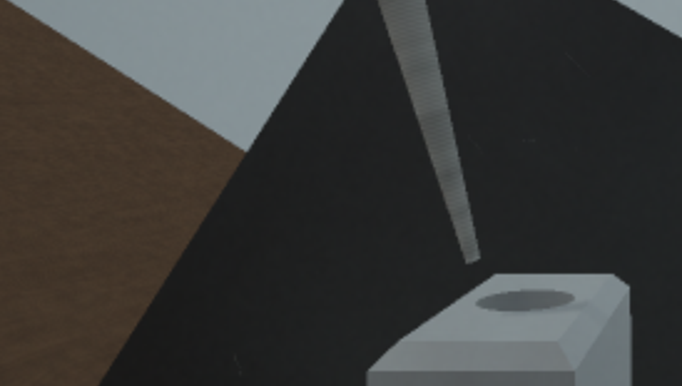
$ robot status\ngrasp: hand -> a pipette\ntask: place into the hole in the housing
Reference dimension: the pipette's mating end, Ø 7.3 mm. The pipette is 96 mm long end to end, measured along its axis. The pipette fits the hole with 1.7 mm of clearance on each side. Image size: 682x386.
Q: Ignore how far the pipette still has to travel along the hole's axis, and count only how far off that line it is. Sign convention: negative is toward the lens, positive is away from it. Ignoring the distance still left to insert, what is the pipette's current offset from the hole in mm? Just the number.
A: -7

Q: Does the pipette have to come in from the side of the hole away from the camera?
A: No

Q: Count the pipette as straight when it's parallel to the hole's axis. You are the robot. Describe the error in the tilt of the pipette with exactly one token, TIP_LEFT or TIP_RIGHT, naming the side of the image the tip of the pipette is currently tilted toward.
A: TIP_RIGHT

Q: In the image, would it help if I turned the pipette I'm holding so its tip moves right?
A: No
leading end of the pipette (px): (473, 260)
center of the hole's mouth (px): (525, 300)
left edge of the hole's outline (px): (475, 303)
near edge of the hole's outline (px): (527, 310)
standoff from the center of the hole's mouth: 5 mm
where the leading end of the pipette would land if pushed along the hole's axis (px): (472, 317)
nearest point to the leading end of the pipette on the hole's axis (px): (526, 247)
